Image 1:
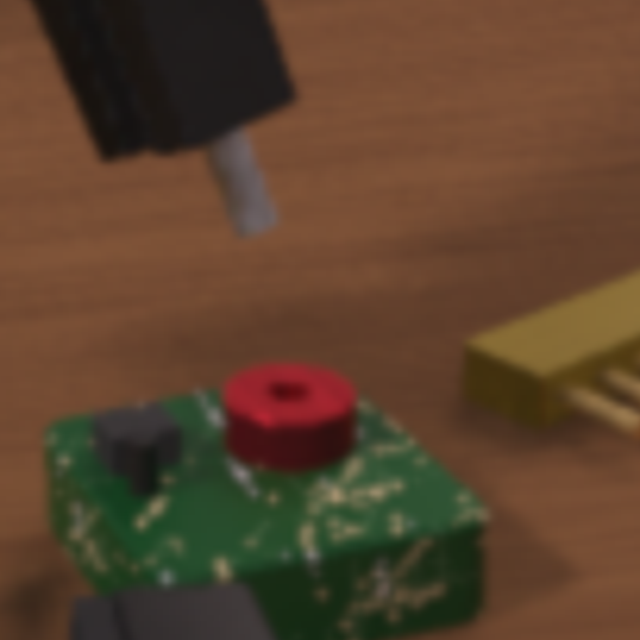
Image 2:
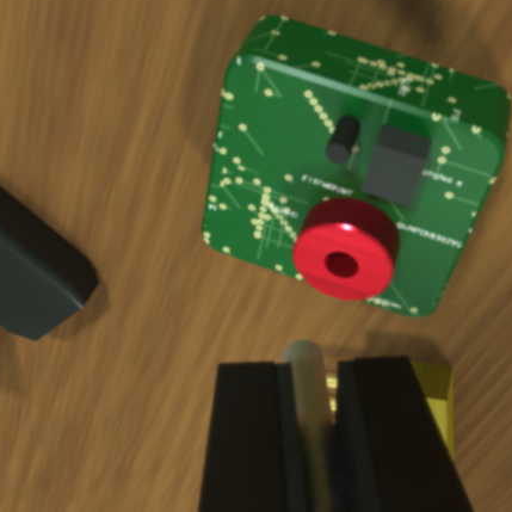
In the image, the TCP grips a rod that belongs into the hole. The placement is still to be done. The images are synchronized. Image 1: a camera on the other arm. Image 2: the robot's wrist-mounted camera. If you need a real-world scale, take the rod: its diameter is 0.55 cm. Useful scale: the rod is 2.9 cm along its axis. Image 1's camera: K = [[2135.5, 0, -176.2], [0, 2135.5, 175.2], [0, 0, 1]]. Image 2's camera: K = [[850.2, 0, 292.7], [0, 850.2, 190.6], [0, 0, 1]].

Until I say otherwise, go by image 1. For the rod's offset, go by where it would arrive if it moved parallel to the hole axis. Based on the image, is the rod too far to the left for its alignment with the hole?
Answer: Yes
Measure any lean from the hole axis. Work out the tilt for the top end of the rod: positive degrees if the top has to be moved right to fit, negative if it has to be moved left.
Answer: +20°
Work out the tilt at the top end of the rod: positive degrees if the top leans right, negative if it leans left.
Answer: -20°
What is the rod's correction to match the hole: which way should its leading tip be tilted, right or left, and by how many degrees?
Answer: Left, 20 degrees
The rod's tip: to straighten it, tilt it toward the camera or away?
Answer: Away, by 11°.
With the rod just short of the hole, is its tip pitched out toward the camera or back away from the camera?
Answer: Out toward the camera
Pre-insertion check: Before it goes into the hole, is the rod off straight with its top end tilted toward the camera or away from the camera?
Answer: Its top end is tilted 11° away from the camera.
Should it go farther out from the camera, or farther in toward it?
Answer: Farther out from the camera, 2.6 mm.
